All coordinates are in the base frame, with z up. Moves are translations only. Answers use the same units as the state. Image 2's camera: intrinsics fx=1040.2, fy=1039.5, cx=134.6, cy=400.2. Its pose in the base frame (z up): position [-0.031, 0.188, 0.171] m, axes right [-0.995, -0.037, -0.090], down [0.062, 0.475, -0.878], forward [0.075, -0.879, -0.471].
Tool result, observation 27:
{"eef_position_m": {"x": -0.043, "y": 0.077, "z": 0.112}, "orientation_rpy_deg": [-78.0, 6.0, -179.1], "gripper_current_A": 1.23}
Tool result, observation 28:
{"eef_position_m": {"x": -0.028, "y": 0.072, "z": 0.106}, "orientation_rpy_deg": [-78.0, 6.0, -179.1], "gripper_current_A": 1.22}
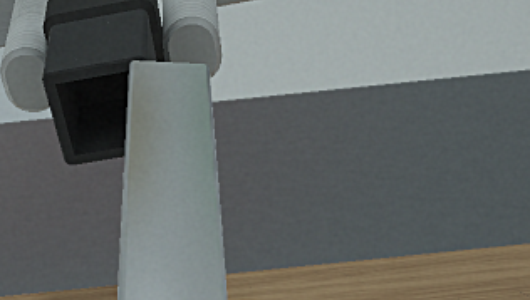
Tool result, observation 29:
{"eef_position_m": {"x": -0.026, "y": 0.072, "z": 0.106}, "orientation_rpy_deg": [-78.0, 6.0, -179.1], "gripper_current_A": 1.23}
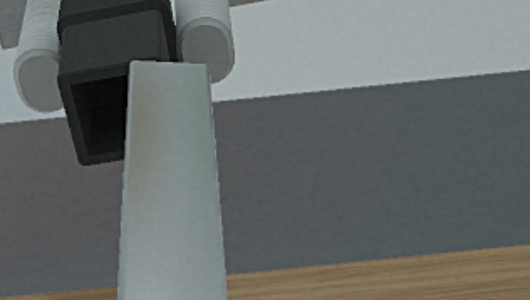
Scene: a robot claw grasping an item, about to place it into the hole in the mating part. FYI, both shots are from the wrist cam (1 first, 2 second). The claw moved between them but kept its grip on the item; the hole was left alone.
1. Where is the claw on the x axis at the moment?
-0.026

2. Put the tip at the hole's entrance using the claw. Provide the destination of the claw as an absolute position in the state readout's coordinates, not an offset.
{"x": -0.016, "y": 0.071, "z": 0.104}

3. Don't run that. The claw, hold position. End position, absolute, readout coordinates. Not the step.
{"x": -0.026, "y": 0.072, "z": 0.106}
